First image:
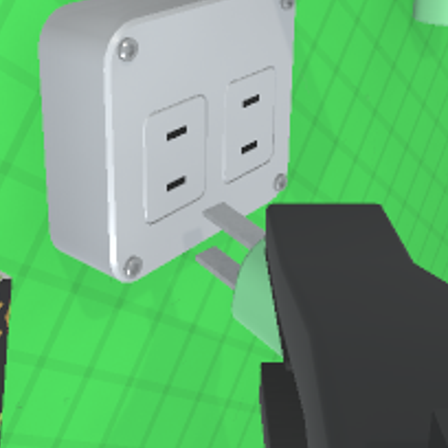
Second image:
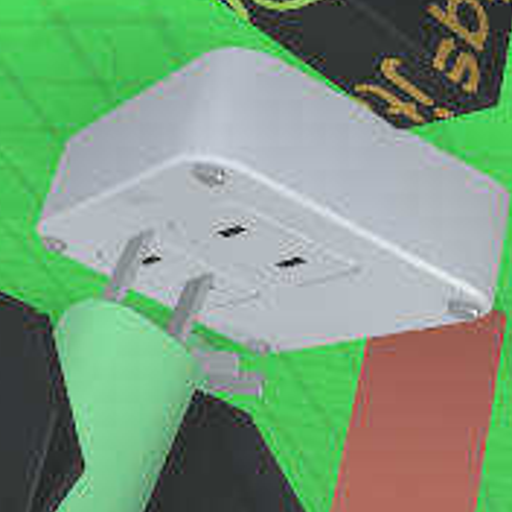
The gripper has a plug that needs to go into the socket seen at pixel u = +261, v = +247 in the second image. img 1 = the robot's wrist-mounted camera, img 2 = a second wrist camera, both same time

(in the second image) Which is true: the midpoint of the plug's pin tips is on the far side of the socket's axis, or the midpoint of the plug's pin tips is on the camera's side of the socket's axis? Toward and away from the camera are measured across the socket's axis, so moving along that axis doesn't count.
Camera's side
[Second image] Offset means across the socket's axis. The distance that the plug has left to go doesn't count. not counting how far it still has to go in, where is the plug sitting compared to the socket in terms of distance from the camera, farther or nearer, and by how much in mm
nearer, 7 mm
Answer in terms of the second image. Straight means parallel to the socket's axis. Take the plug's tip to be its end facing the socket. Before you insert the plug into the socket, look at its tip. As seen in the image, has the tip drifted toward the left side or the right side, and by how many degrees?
The right side, 7 degrees
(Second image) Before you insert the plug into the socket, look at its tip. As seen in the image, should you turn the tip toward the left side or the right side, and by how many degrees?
The left side, 7 degrees
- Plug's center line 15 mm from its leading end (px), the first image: (254, 265)
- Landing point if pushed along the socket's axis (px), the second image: (186, 209)
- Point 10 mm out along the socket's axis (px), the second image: (248, 298)
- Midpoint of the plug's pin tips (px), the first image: (208, 230)
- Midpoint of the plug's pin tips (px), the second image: (172, 256)
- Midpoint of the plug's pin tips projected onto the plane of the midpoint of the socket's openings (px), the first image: (178, 217)
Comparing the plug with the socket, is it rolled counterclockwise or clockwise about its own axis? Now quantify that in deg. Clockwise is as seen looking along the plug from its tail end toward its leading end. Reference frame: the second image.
0 degrees
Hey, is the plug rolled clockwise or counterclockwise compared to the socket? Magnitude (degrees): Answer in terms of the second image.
0 degrees
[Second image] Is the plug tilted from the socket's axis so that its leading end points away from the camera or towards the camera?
Away
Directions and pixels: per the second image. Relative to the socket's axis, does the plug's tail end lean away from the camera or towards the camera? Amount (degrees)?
Towards, 10 degrees
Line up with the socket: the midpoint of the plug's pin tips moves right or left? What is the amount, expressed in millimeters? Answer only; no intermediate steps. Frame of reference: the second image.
Right, 14 mm
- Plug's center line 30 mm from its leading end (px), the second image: (103, 403)
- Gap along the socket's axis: 9 mm
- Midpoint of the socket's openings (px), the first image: (176, 158)
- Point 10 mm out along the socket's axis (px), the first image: (209, 170)
